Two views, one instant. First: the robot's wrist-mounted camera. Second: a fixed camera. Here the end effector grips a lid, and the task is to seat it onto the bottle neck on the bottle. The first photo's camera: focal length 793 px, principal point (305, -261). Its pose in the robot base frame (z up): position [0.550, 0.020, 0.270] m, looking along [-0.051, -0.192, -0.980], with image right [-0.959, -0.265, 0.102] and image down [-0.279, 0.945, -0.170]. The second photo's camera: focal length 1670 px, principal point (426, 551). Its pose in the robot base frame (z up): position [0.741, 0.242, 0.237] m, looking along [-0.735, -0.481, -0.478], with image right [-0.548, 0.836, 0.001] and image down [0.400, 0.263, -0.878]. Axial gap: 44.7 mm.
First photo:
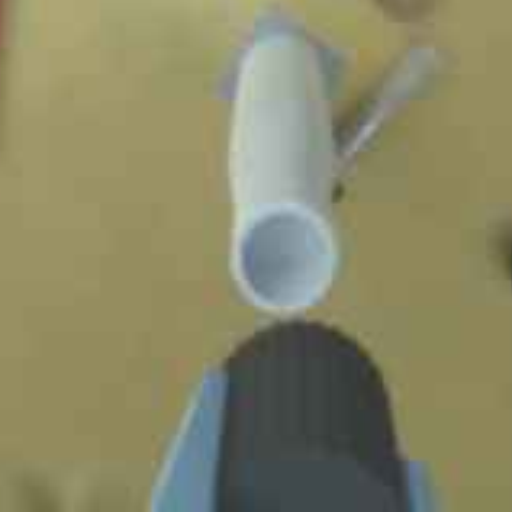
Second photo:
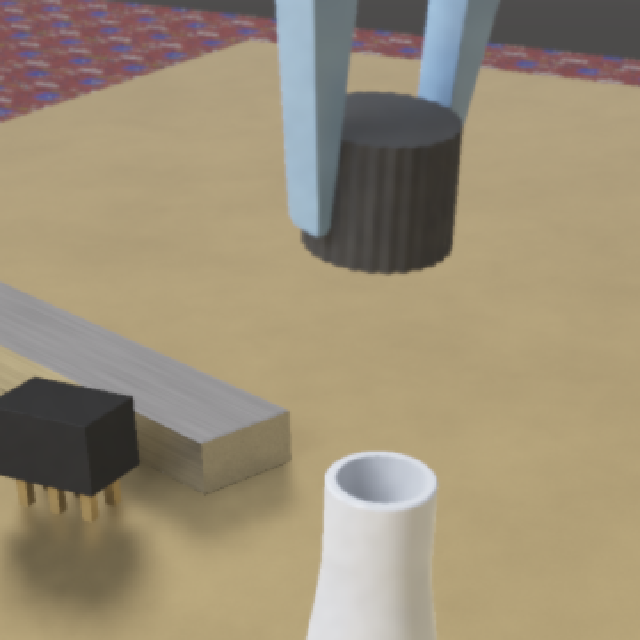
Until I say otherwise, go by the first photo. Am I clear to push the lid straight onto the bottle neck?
No. Shift the lid 1.4 mm to the left and 3.6 mm further from the camera. Then guide it straight on.
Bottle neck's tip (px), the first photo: (284, 258)
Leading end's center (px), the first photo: (298, 416)
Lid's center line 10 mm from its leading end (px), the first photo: (299, 480)
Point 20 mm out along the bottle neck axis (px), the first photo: (286, 326)
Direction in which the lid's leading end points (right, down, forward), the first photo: [-0.03, 0.07, 1.00]
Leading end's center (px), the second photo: (377, 241)
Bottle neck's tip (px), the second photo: (381, 479)
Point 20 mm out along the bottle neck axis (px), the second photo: (387, 380)
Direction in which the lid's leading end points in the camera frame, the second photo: [-0.07, 0.82, 0.56]
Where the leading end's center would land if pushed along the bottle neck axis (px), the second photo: (365, 471)
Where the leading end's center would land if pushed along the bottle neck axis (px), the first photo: (291, 238)
